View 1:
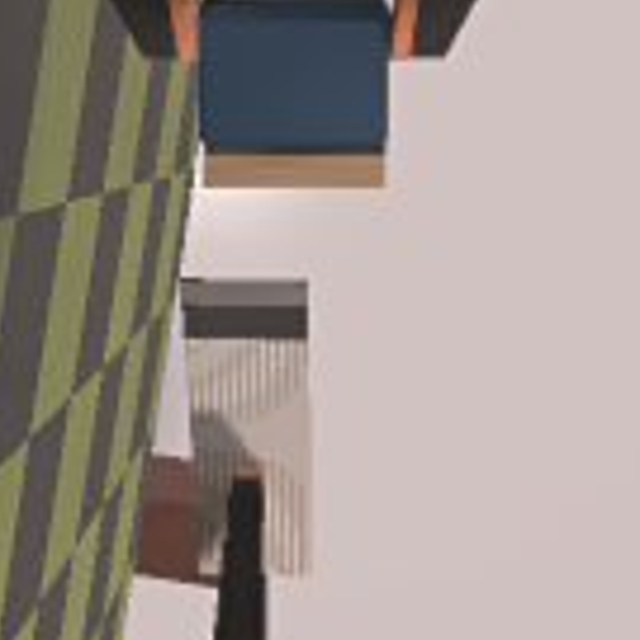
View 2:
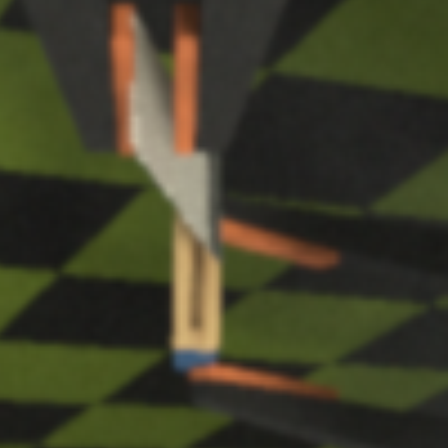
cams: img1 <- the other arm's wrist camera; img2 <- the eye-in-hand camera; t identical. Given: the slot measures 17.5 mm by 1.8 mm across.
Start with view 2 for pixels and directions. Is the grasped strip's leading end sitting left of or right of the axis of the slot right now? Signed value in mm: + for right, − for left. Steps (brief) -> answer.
Tip at [218, 210], slot at [197, 272]
Gap along the axis ≈ 13.2 mm
Pushed straight in, it lands at [216, 233]
Its miss has a component of 19.7 px right
Scale that way ≈ 6.43 px/mm
Offset = 19.7 / 6.43 = 3.1 mm
=> 3.1
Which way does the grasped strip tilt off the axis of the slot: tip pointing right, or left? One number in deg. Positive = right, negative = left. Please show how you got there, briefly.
Tip at [218, 210]
50 mm back along its center line: [148, 102]
If it were straight, that would be at [231, 95]
The difference has a component of 82.6 px left
At about 8.6 px/mm, that's 82.6 / 8.6 = 9.6 mm
Its rear end leans asin(9.6 / 50) = 11° that way, so its tip points right
=> 11
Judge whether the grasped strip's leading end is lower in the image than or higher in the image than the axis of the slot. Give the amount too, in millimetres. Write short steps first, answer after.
Tip at [218, 210], slot at [197, 272]
Gap along the axis ≈ 13.2 mm
Pushed straight in, it lands at [216, 233]
Its miss has a component of 39.1 px up in the image
Scale that way ≈ 6.24 px/mm
Offset = 39.1 / 6.24 = 6.3 mm
=> 6.3 mm higher
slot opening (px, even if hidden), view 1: [293, 177]
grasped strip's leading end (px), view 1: [243, 281]
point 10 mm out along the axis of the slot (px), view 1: [293, 247]
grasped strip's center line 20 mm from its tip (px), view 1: [248, 392]
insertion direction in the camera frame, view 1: [0.00, -0.91, -0.42]
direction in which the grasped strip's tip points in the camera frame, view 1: [-0.01, -0.81, -0.58]
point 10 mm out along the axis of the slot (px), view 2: [198, 257]
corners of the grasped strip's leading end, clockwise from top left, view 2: [215, 159], [218, 158], [222, 263], [218, 263]
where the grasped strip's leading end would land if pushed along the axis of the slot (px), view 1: [242, 188]
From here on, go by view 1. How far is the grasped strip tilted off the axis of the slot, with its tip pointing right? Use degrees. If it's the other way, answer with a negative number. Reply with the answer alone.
-1
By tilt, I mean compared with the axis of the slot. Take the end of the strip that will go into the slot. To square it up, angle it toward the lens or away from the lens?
Away from the lens
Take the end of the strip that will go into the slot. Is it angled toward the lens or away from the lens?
Toward the lens
